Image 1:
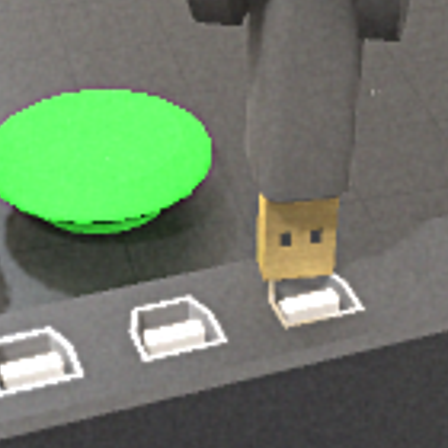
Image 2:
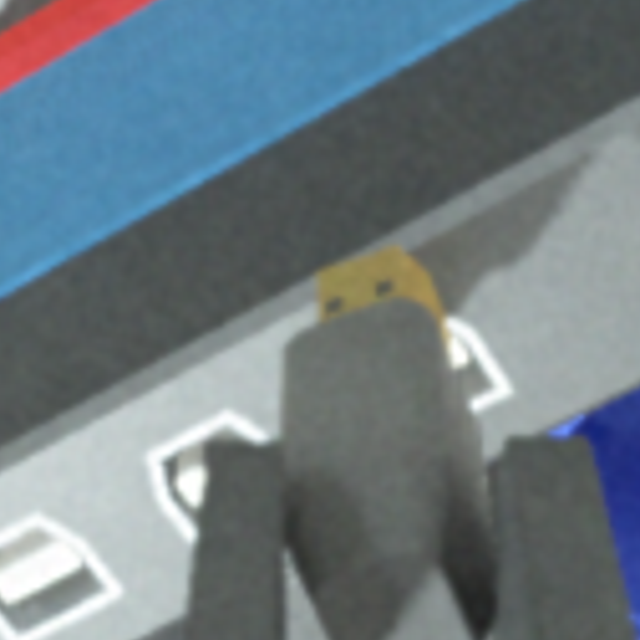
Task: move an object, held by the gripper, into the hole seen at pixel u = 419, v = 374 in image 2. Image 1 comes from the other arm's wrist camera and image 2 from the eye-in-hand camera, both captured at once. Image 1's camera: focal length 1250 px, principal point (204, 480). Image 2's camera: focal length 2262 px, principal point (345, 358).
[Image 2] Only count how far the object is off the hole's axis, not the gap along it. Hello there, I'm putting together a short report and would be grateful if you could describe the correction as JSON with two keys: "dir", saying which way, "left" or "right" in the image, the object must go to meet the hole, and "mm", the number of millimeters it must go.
{"dir": "right", "mm": 3}
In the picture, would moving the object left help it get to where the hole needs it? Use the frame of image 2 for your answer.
No
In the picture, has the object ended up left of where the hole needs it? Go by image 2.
Yes
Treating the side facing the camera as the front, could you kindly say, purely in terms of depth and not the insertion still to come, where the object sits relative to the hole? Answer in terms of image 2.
In front of it
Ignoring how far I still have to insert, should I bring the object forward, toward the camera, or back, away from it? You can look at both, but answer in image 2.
I should bring it back.
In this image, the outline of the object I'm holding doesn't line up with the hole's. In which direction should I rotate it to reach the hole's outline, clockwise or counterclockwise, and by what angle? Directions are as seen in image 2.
Counterclockwise, 11°.
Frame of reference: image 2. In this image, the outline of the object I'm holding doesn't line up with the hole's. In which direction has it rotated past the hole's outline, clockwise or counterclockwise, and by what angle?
Clockwise, 11°.
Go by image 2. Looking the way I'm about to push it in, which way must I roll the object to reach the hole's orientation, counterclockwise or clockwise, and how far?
Counterclockwise, 11°.
